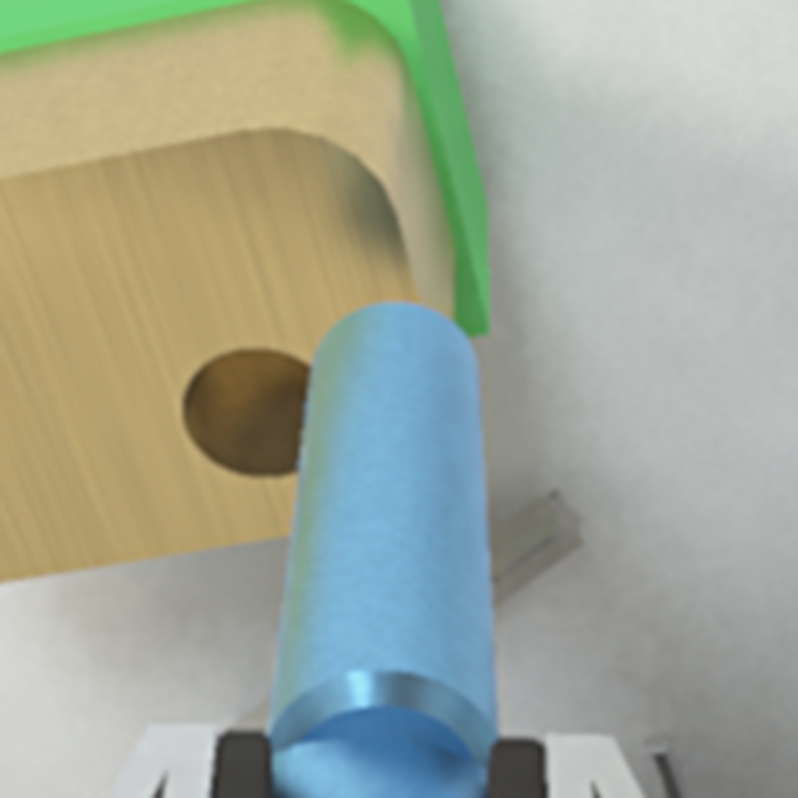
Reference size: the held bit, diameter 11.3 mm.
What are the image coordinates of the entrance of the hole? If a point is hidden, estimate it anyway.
[260, 414]

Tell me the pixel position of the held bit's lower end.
[395, 368]

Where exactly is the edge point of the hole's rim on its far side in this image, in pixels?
[252, 477]

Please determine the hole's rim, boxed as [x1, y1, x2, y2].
[181, 347, 338, 478]

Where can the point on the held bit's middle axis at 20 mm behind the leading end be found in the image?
[389, 540]

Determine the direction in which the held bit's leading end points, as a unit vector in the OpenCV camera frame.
[-0.01, -0.44, 0.90]

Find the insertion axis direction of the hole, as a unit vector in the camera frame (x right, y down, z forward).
[0.02, -0.49, 0.87]

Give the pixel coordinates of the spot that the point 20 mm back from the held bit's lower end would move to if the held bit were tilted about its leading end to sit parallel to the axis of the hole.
[381, 556]

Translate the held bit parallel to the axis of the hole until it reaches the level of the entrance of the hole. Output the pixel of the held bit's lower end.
[401, 285]

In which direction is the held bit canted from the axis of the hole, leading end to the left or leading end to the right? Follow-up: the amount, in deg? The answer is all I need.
1.0 degrees left

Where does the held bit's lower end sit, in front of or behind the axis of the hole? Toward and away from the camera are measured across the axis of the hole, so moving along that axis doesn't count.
in front

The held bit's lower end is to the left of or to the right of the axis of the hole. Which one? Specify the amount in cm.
0.9 cm right

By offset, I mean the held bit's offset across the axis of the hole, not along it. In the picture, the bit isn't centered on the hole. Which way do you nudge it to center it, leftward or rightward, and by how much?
Leftward, 9 mm

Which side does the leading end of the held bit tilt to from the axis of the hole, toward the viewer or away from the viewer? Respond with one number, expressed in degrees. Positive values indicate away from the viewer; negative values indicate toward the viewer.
3.4

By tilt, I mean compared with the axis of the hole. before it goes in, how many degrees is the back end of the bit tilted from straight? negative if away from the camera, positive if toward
+3.4°
